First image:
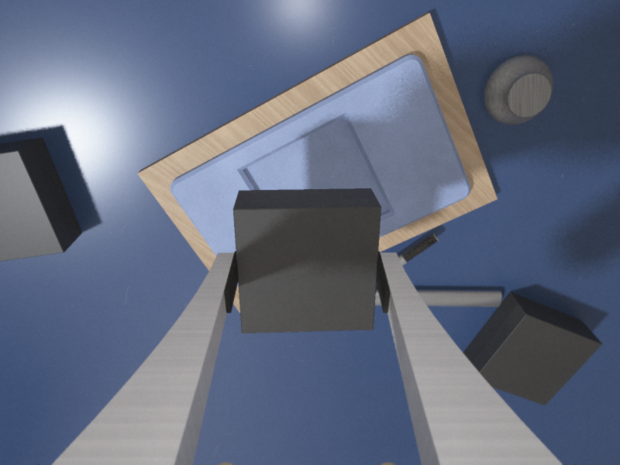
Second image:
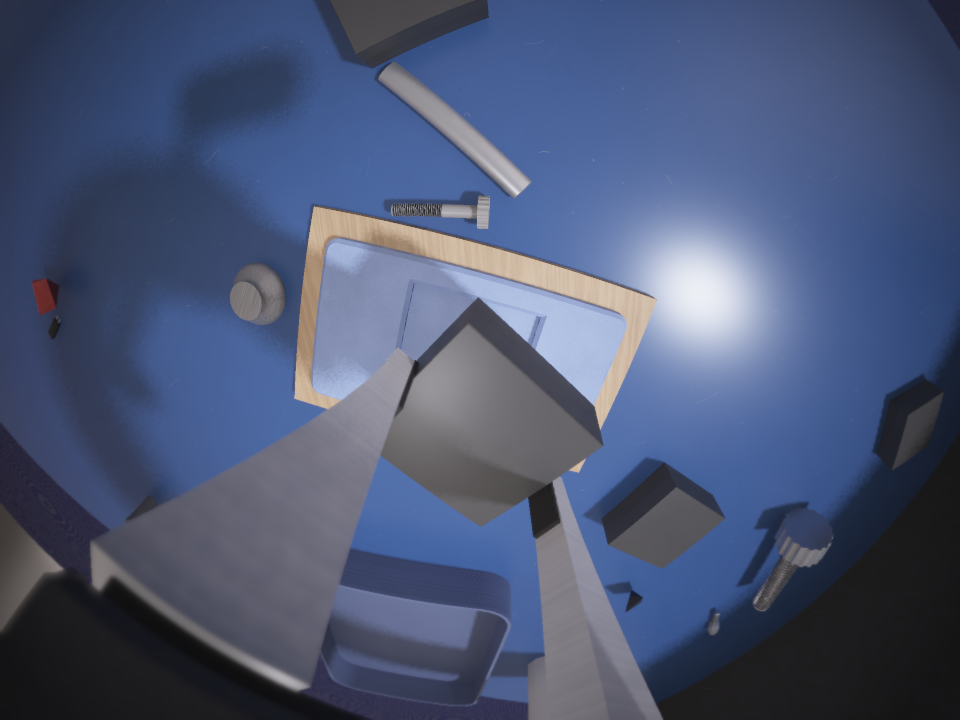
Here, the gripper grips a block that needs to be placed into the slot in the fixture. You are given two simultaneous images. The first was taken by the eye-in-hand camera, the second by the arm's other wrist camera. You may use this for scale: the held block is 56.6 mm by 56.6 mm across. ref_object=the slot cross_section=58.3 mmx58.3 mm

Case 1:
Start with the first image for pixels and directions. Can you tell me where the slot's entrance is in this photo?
(318, 192)
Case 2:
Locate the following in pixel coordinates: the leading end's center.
(305, 248)
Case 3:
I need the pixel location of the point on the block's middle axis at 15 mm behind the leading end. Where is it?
(306, 263)
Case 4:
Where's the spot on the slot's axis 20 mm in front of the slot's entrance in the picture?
(319, 208)
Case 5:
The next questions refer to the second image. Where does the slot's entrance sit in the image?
(461, 359)
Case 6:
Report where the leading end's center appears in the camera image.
(483, 404)
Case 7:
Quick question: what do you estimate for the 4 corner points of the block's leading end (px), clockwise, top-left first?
(478, 296), (594, 405), (486, 485), (378, 400)
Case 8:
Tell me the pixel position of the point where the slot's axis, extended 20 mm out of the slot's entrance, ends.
(456, 379)
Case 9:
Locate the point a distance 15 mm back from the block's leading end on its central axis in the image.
(478, 428)
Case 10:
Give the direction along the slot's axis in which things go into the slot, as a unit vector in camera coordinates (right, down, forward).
[0.05, -0.41, 0.91]
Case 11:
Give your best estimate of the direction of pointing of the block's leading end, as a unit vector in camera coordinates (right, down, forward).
[0.11, -0.44, 0.89]
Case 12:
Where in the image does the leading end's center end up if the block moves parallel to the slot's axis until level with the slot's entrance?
(487, 355)
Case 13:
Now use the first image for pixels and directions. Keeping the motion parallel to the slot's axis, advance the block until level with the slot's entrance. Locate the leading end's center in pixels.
(304, 209)
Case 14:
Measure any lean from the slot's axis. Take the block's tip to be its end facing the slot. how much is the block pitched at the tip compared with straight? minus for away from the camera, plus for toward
-4°
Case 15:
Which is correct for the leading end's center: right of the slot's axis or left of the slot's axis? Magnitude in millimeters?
8.0 mm left
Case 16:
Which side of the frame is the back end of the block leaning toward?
Right
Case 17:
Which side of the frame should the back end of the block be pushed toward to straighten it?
Left
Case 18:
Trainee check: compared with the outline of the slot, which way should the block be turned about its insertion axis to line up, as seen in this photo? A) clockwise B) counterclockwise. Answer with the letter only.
B
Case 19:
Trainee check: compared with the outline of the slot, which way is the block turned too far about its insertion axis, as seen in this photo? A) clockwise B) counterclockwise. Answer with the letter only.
A
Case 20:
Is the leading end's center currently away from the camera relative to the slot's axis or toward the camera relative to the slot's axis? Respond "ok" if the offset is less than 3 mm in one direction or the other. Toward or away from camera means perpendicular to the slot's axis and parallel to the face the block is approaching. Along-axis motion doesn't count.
away
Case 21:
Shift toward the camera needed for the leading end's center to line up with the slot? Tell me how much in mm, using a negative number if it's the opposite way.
9.2
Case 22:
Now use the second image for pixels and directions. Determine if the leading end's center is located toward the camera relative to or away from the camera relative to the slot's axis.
toward
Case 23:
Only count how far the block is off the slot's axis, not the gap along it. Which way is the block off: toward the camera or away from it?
Toward the camera, 3.9 mm.
